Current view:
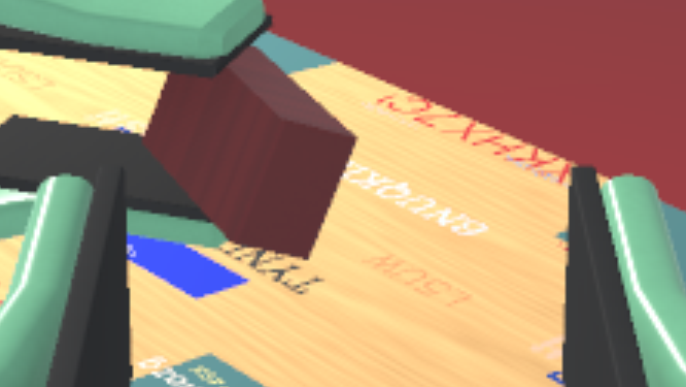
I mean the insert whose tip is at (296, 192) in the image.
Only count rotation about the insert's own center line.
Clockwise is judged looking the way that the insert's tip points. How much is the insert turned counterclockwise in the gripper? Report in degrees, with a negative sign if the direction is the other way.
26
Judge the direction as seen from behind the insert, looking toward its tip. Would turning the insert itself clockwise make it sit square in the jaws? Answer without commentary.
Yes
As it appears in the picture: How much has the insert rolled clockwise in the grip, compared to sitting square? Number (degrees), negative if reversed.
26
